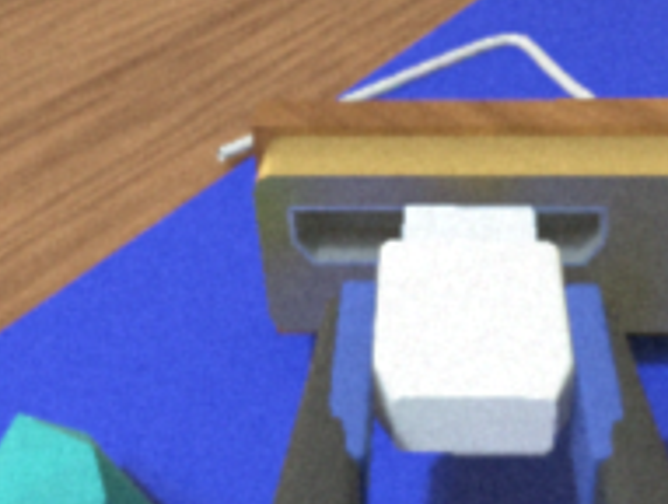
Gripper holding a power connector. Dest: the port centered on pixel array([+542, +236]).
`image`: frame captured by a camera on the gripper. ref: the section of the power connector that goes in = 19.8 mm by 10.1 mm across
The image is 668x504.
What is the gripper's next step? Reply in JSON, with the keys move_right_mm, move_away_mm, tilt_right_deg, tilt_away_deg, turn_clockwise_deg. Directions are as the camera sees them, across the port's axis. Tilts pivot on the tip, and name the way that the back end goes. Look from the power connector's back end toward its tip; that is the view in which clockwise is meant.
{"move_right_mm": 12.3, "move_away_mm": 8.4, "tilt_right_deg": -3, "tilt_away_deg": -2, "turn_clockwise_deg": -3}

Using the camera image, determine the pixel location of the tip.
[467, 233]

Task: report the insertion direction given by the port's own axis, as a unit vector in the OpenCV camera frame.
[0.04, -0.53, 0.84]

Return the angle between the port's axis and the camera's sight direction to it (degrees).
33.4 degrees

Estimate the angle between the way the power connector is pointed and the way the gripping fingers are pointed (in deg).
2.4 degrees

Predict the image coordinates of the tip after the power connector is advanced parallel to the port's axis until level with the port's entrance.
[469, 194]
